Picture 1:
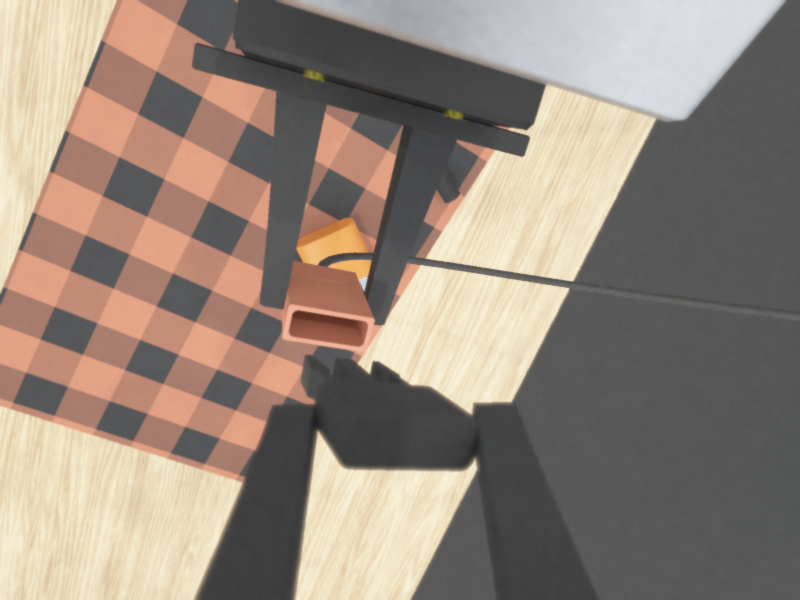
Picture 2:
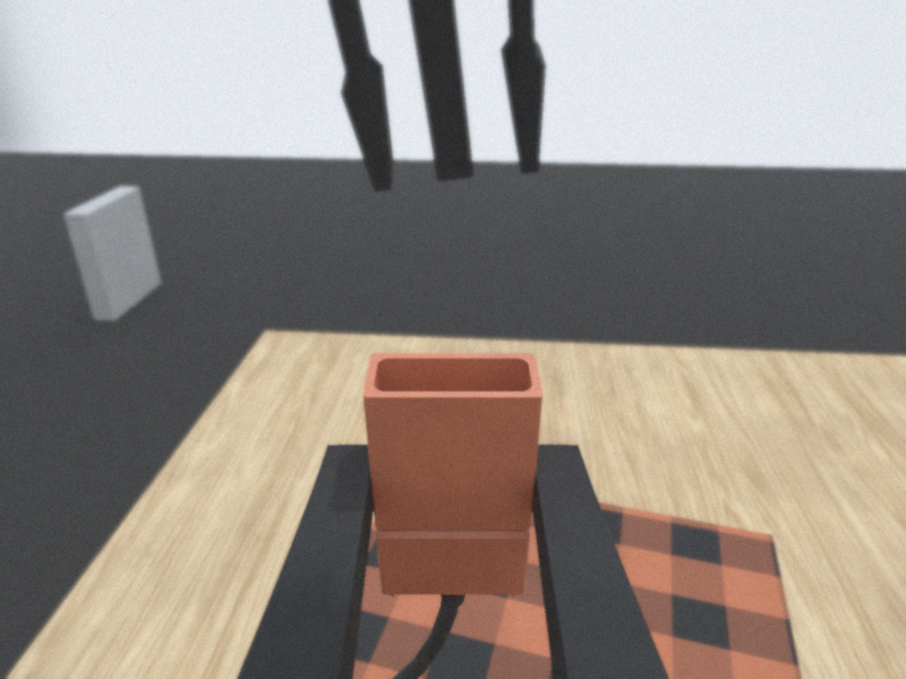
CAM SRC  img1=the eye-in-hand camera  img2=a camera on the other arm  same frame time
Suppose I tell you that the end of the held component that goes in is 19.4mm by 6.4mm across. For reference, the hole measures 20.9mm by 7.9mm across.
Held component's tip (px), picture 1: (341, 371)
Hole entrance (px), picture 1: (328, 328)
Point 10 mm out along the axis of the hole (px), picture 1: (332, 344)
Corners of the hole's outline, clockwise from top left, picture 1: (293, 309), (369, 321), (362, 347), (287, 336)
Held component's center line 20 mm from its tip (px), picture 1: (369, 399)
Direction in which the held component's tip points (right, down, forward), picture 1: [-0.36, -0.15, 0.92]
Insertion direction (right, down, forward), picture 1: [-0.19, -0.36, 0.91]
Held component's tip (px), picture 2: (455, 166)
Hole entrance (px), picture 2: (453, 374)
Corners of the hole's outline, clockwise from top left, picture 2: (378, 357), (527, 357), (533, 391), (372, 391)
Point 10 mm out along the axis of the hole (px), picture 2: (453, 309)
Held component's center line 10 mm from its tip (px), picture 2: (442, 75)
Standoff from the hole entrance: 29.2 mm
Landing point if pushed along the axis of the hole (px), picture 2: (454, 385)
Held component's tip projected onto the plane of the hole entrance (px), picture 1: (330, 320)
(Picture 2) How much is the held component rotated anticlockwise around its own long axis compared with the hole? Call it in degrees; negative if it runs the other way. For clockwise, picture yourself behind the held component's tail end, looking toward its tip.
1
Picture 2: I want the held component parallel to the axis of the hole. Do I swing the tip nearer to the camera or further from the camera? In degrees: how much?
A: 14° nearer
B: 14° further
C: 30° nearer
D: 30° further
A
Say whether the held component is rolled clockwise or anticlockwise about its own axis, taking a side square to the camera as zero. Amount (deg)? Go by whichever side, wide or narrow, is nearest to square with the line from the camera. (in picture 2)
2° clockwise
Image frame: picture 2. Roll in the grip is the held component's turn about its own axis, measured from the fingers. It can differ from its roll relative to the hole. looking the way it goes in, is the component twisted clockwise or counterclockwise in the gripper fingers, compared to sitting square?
clockwise
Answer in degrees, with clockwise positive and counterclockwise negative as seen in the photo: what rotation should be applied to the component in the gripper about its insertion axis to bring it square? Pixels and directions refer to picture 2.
-11°
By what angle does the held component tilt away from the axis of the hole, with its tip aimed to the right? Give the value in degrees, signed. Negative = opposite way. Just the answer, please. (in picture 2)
7
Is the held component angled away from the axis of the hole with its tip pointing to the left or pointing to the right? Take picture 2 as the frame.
Right
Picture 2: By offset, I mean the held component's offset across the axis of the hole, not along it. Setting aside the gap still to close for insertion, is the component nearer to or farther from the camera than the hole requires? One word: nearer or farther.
nearer
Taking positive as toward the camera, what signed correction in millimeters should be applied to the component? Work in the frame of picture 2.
-2.6 mm
